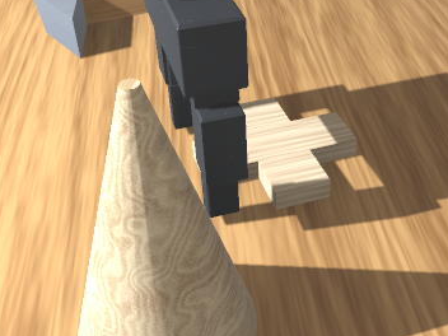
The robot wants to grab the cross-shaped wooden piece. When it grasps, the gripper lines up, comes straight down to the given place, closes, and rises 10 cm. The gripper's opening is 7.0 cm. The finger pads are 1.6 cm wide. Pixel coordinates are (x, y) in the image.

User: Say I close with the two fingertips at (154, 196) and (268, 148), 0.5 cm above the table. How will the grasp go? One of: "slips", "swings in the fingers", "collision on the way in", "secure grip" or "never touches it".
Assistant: collision on the way in
